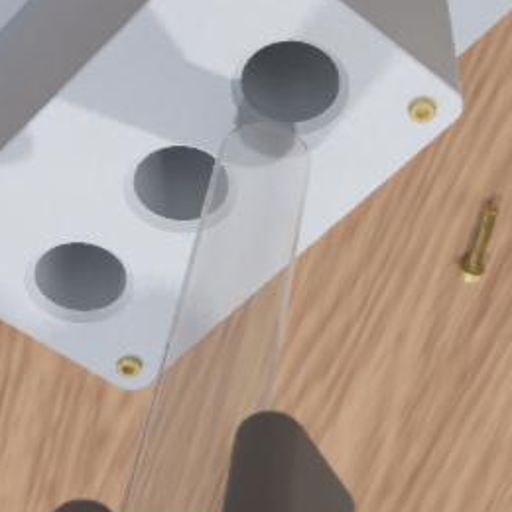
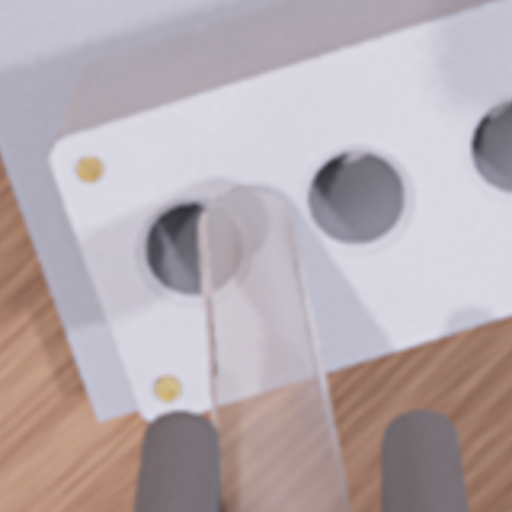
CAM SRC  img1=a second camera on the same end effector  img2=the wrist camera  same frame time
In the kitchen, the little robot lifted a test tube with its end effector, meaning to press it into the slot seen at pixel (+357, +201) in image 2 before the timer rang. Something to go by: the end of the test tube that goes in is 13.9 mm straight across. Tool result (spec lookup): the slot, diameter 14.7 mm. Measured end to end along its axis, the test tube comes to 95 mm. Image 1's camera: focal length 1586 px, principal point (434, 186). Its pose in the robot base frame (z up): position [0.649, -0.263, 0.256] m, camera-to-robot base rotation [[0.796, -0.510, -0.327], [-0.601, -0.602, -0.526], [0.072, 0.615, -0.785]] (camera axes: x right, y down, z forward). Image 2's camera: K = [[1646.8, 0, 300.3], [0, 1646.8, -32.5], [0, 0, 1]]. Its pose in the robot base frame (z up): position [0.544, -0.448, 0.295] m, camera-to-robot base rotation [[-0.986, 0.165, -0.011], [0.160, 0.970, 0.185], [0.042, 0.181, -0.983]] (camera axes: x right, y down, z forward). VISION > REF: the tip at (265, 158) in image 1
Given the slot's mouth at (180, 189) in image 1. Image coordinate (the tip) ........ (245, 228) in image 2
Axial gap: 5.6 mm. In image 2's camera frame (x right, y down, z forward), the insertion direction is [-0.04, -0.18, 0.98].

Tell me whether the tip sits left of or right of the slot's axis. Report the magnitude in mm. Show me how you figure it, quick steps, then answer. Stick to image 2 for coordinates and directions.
Tip at (245, 228), slot at (357, 201)
Gap along the axis ≈ 5.6 mm
Pushed straight in, it lands at (245, 215)
Its miss has a component of 112.5 px left
Scale that way ≈ 6.77 px/mm
Offset = 112.5 / 6.77 = 16.6 mm
Answer: left, 16.6 mm
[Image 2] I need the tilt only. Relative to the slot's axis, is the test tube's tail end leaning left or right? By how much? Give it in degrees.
right, 2°
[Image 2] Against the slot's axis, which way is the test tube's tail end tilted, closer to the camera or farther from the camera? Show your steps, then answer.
If it were straight, the test tube would be seen about 19° from end-on
It's seen about 27° from end-on
Its tail end leans 27 - 19 = 8° farther from the camera, so its tip points closer to the camera
Answer: farther
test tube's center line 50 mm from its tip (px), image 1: (215, 378)
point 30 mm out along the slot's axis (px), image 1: (169, 322)
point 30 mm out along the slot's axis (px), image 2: (374, 275)
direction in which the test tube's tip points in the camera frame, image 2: [-0.09, -0.30, 0.95]
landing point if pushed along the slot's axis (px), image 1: (265, 136)
